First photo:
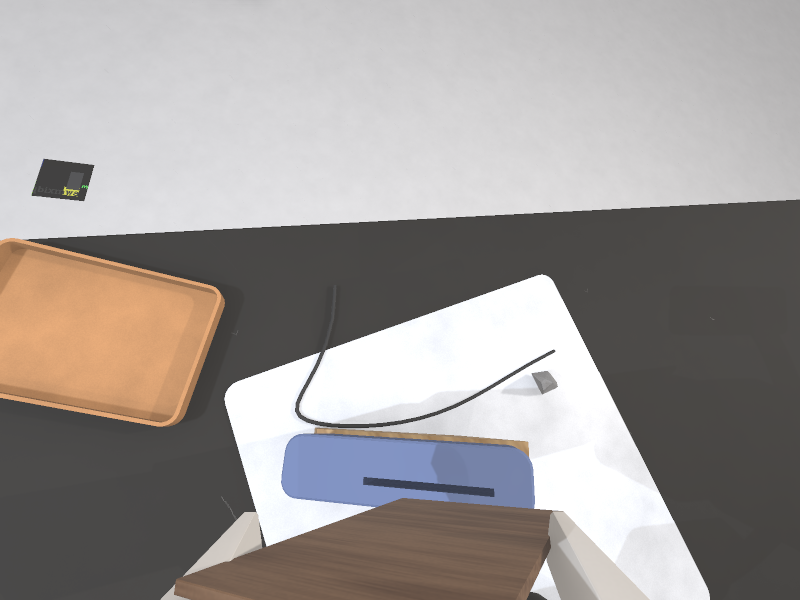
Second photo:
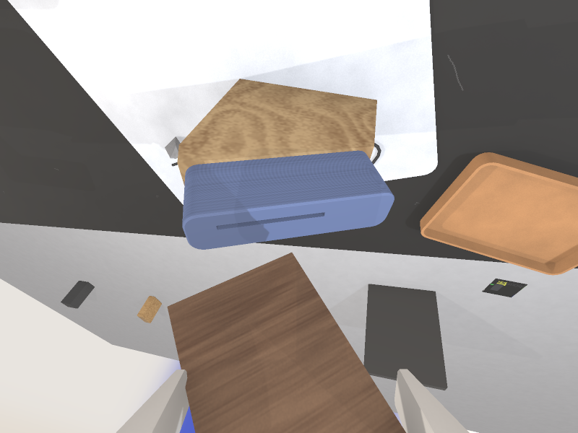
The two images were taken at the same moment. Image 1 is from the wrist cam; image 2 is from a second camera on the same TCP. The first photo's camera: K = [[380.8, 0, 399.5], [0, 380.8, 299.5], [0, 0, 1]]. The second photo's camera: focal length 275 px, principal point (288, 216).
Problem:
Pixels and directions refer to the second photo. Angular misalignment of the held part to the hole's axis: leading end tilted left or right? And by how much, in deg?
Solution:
15.3° left
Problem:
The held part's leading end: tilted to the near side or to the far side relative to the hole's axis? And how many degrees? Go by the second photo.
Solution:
1.4° to the far side
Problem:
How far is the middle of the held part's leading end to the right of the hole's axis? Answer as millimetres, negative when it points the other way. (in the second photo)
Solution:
-21.2
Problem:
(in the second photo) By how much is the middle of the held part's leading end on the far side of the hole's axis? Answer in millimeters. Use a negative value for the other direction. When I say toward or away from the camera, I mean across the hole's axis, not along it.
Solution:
-2.1
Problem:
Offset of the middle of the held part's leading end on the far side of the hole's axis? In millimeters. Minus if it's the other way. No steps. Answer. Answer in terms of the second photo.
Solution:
-2.1
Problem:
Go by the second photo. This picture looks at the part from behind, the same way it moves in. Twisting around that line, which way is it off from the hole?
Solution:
Counterclockwise.
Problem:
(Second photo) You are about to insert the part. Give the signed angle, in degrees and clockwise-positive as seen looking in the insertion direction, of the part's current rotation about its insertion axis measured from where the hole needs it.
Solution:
-3.4°
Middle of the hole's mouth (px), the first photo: (426, 486)
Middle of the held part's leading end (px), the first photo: (475, 507)
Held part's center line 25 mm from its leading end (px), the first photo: (448, 524)
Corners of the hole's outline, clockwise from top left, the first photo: (363, 476), (494, 488), (494, 497), (362, 484)
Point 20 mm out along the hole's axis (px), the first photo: (417, 493)
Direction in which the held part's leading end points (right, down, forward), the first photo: [0.47, 0.27, 0.84]
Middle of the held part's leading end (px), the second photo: (234, 278)
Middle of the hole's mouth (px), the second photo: (272, 220)
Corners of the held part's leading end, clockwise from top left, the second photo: (167, 306), (291, 251), (291, 254), (169, 308)
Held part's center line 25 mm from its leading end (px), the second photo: (257, 332)
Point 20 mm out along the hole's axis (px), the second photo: (279, 253)
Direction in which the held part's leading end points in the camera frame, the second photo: [-0.46, -0.65, 0.60]
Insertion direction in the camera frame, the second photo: [-0.21, -0.74, 0.64]
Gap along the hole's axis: 29.9 mm
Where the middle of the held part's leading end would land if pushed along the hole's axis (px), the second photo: (229, 224)
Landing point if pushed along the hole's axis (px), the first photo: (478, 494)
